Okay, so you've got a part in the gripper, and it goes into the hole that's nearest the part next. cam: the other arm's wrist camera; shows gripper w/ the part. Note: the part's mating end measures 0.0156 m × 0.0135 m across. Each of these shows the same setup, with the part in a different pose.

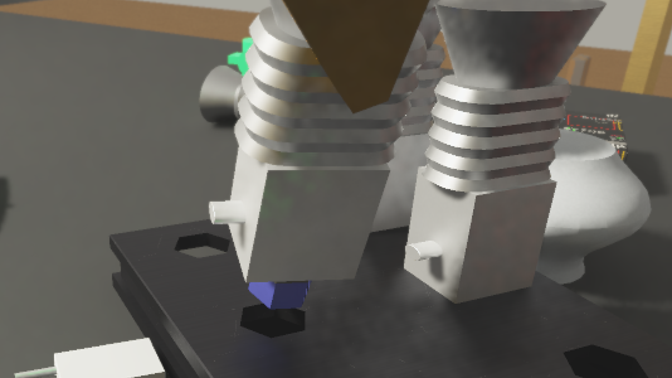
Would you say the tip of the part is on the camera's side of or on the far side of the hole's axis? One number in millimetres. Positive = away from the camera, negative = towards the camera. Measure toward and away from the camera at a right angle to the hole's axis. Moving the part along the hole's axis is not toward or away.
3.5
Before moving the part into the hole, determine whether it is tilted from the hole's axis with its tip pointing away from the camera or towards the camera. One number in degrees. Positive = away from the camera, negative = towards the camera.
14
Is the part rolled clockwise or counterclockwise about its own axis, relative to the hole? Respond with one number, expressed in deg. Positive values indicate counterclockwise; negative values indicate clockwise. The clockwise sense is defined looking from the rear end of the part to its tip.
-12
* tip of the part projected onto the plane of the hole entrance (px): (277, 311)

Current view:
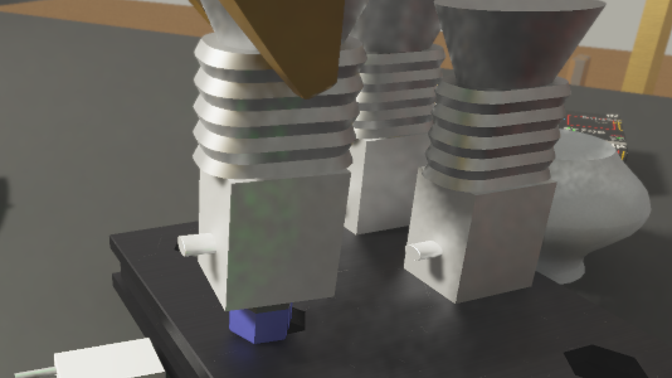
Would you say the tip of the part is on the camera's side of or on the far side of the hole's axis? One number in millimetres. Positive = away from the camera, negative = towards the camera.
-4.9
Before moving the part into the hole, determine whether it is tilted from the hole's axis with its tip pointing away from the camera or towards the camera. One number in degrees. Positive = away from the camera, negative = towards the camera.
3
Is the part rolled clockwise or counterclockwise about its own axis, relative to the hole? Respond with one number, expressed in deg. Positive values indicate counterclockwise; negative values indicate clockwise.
-6
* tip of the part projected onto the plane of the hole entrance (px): (260, 328)

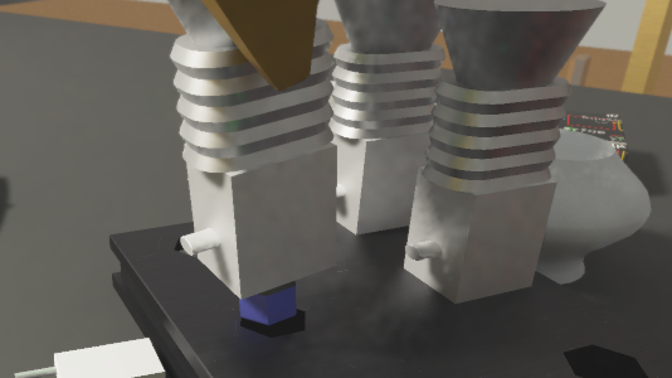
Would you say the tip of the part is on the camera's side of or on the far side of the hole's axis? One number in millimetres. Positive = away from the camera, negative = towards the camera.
2.5
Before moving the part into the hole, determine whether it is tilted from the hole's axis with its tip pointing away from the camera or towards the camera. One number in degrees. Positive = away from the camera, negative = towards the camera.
5
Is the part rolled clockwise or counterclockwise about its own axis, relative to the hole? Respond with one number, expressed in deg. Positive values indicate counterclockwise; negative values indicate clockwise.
4
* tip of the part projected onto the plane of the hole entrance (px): (268, 313)

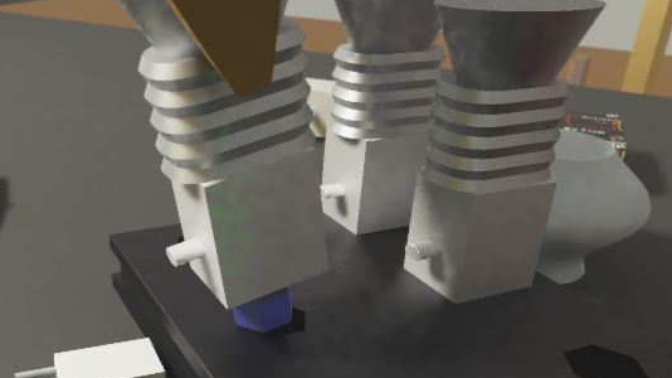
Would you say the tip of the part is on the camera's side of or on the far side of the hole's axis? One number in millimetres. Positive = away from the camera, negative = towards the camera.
-1.0
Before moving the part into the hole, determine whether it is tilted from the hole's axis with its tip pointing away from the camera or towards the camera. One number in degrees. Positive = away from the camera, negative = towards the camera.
6
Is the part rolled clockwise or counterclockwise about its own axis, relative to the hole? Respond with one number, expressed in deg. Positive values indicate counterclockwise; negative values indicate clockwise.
0
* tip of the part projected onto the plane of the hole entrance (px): (264, 320)

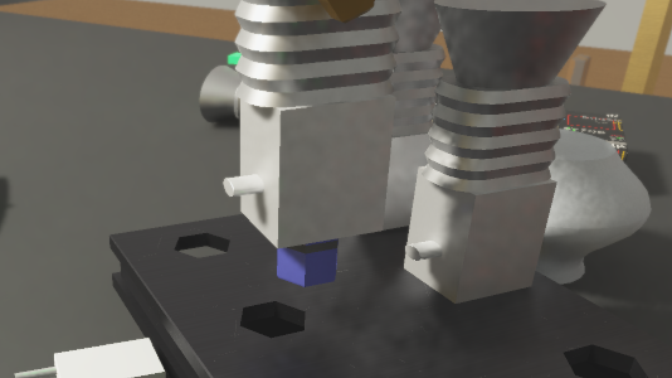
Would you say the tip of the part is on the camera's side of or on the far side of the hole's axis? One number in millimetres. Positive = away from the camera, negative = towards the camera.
1.7
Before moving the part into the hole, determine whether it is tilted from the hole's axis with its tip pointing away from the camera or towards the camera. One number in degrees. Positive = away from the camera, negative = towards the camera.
1
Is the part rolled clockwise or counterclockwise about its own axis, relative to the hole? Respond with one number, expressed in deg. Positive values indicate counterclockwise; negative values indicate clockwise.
-4
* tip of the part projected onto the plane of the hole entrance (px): (303, 317)

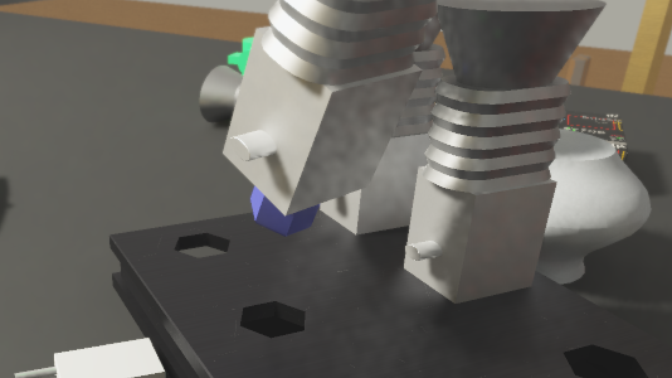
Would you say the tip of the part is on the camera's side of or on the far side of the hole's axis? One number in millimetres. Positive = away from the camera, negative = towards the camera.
5.4
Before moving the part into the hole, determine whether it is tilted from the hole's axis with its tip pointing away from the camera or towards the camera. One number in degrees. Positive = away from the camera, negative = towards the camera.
17
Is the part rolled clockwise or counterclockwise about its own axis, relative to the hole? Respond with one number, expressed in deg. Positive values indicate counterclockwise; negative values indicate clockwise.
16
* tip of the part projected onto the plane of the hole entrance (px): (274, 307)

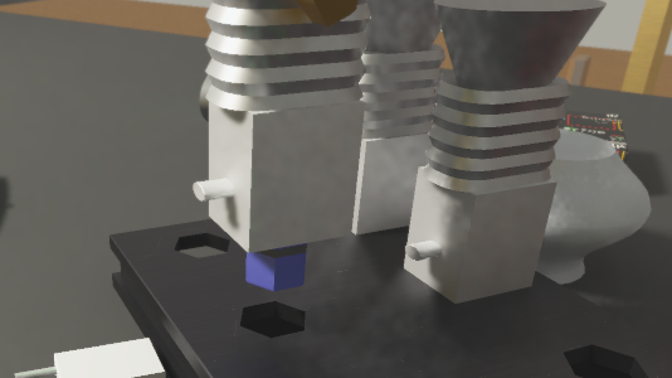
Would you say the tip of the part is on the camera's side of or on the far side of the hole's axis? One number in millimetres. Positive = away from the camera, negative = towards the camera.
0.0
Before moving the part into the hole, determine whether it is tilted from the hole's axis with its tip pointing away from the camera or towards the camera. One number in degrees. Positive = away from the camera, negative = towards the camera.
0
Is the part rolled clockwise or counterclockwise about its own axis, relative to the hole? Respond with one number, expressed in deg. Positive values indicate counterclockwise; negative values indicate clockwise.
0
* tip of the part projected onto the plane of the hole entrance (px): (273, 318)

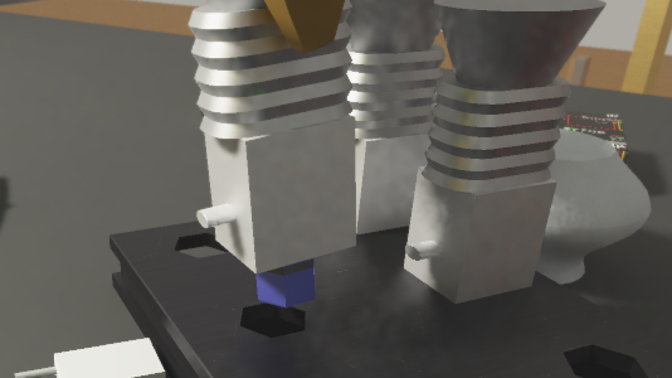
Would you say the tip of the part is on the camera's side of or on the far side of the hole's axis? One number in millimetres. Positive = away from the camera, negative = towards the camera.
1.5
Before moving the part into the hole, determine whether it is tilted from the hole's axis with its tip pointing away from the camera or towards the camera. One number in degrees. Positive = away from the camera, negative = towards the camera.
0
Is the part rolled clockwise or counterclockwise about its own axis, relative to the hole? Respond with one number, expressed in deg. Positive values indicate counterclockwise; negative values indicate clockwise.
0
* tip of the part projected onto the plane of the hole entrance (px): (285, 316)
